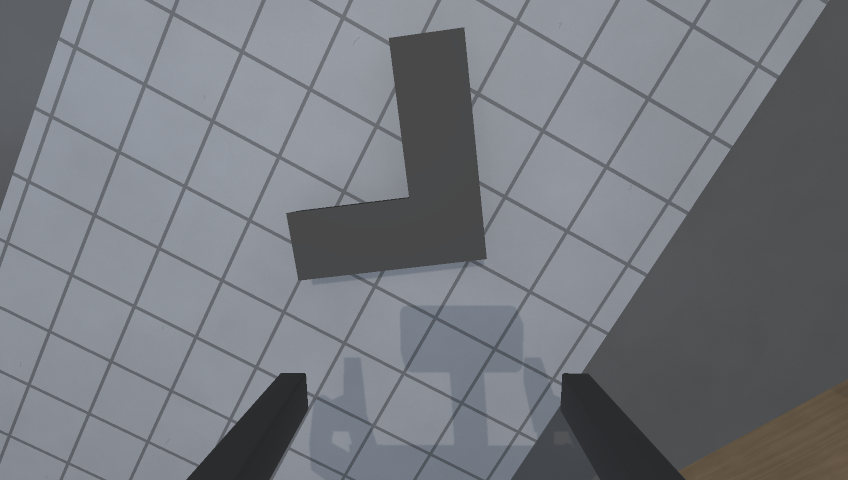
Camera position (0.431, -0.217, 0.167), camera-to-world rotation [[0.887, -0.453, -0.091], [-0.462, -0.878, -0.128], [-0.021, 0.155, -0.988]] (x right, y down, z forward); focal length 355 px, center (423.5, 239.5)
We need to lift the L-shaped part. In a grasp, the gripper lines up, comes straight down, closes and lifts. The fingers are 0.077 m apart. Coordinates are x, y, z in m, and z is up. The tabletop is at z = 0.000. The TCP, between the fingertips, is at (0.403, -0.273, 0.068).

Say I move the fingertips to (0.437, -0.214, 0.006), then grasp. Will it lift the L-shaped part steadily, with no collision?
Yes.

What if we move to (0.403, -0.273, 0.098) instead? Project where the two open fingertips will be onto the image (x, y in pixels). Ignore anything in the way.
(261, 468) and (610, 471)

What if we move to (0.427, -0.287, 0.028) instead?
(408, 339) and (595, 339)

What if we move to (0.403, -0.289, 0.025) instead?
(360, 365) and (540, 365)

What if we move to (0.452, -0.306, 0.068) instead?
(500, 414) and (758, 415)

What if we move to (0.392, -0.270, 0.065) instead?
(277, 392) and (522, 393)

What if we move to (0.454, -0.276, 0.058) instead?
(459, 315) and (704, 314)
